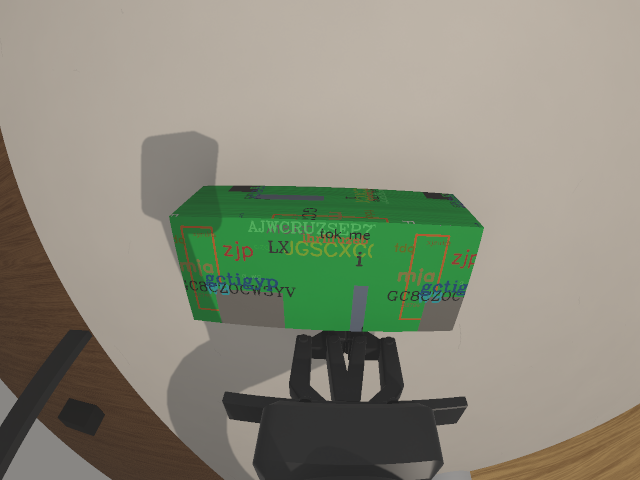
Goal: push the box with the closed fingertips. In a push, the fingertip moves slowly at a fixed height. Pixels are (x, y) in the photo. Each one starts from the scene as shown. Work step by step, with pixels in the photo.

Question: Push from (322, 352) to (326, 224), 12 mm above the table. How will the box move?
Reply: Center of mass: (325, 257)
The line of the push goes through the center of mass.
That leaves almost no lever to turn it.
Answer: It slides along with almost no turn.

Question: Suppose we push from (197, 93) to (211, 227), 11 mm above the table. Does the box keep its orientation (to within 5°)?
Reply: Center of mass: (325, 257)
Looking along the push, its line passes 57 mm right of the center of mass.
Pushing on the right turns it counterclockwise.
Answer: No.

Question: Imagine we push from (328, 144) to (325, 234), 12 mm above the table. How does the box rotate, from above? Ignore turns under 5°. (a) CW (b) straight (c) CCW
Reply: Center of mass: (325, 257)
The line of the push goes through the center of mass.
That leaves almost no lever to turn it.
Answer: b

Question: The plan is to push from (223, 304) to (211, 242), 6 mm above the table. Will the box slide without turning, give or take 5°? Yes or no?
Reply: Center of mass: (325, 257)
Looking along the push, its line passes 60 mm left of the center of mass.
Pushing on the left turns it clockwise.
Answer: No

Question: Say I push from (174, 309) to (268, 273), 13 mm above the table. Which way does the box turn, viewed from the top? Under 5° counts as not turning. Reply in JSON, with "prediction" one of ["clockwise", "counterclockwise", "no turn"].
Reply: Center of mass: (325, 257)
The line of the push goes through the center of mass.
The fingertip meets that side 53° from head-on, so it slides along it, and the force ends up left of the center of mass.
That turns it clockwise.
Answer: {"prediction": "clockwise"}

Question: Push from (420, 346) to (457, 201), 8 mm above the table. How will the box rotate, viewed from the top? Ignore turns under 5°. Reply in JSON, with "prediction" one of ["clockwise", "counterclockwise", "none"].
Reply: Center of mass: (325, 257)
Looking along the push, its line passes 62 mm right of the center of mass.
Pushing on the right turns it counterclockwise.
Answer: {"prediction": "counterclockwise"}

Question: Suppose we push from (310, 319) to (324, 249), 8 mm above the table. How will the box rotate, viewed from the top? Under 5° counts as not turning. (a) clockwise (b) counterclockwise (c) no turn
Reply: Center of mass: (325, 257)
The line of the push goes through the center of mass.
That leaves almost no lever to turn it.
Answer: c

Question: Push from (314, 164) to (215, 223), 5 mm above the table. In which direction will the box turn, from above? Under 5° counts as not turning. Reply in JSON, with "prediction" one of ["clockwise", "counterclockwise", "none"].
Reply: Center of mass: (325, 257)
Looking along the push, its line passes 37 mm right of the center of mass.
Pushing on the right turns it counterclockwise.
Answer: {"prediction": "counterclockwise"}
